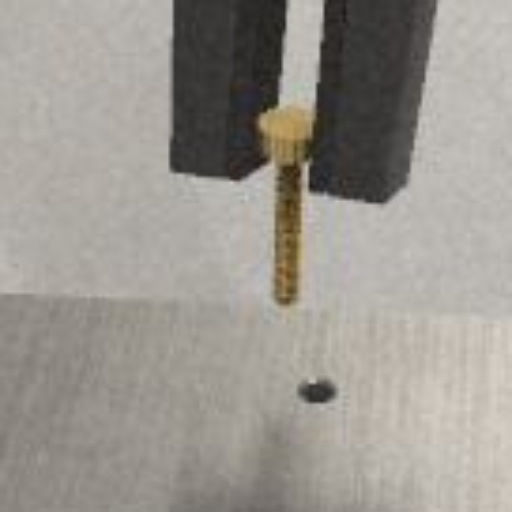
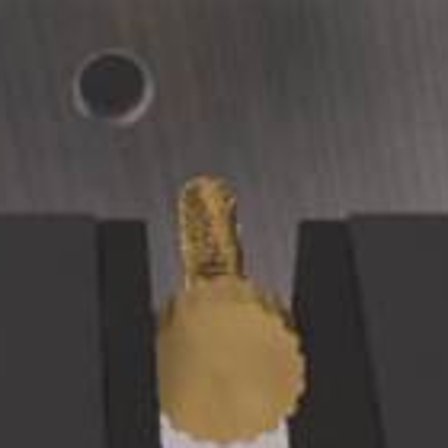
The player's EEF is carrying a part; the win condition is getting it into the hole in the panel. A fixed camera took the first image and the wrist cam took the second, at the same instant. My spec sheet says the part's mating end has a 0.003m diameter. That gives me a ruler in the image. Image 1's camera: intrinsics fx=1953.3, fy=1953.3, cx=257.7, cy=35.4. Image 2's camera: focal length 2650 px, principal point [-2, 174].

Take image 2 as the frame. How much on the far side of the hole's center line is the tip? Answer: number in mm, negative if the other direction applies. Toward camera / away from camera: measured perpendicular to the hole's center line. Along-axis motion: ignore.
4.4
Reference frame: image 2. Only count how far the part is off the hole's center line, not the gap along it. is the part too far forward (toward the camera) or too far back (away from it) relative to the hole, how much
too far back, 4.4 mm
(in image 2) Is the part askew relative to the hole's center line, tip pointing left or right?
right
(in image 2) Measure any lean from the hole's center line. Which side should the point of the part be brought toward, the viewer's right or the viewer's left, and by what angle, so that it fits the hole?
The viewer's left, 2°
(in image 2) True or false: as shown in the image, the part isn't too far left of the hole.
True
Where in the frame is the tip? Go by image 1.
[286, 299]
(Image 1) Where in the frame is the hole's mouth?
[317, 390]
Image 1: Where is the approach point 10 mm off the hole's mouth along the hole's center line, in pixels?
[316, 315]
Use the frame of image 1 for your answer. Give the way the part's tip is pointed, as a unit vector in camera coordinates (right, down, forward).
[-0.02, 0.88, 0.47]
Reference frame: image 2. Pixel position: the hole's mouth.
[112, 88]
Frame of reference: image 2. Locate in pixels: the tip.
[206, 202]
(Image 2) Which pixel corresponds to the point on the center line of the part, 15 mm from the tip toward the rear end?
[218, 309]
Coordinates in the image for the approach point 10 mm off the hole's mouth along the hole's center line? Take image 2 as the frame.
[120, 144]
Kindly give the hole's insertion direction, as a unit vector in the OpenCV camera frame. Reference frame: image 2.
[0.00, -0.32, 0.95]
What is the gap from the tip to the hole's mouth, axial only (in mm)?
8.7
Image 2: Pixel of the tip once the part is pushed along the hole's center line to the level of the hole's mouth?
[194, 150]
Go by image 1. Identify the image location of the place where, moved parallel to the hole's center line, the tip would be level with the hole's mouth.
[286, 363]
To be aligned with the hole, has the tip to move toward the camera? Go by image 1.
yes
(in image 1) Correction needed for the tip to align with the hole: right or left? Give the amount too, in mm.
3.4 mm right
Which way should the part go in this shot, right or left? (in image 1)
It should go right.
